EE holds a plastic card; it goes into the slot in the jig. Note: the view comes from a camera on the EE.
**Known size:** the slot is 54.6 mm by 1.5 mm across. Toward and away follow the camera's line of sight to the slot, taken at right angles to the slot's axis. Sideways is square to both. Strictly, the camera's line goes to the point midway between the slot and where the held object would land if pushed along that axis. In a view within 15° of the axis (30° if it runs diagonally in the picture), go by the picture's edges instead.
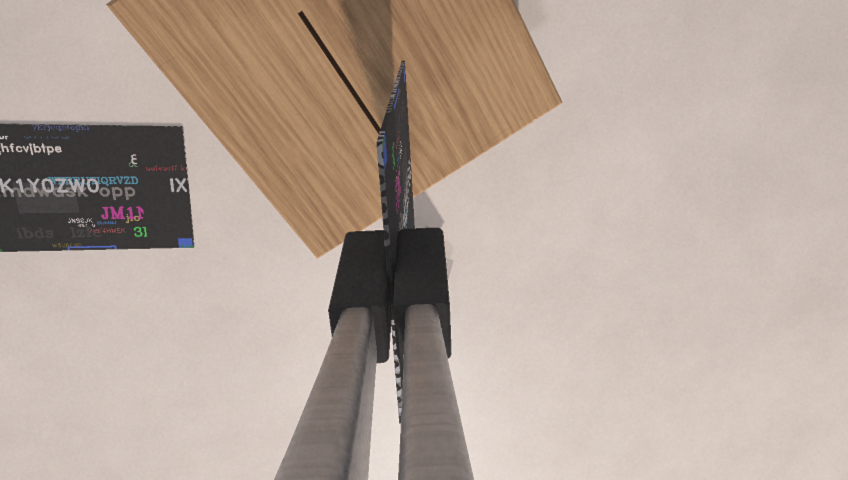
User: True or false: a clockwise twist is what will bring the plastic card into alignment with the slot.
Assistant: False
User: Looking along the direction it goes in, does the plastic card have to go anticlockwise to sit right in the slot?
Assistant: Yes
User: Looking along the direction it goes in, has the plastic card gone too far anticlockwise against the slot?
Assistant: No
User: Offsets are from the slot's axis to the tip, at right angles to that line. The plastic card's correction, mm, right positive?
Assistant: -7 mm
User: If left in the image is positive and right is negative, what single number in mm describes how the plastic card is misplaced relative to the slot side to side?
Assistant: -7 mm
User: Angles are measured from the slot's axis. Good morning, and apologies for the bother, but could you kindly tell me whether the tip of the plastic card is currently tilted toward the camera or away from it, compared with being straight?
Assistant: Away
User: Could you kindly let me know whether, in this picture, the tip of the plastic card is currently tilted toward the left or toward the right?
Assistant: The tip is tilted toward the right.
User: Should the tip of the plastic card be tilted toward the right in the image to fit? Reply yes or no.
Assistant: no
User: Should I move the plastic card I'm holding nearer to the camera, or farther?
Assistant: I should move it nearer.
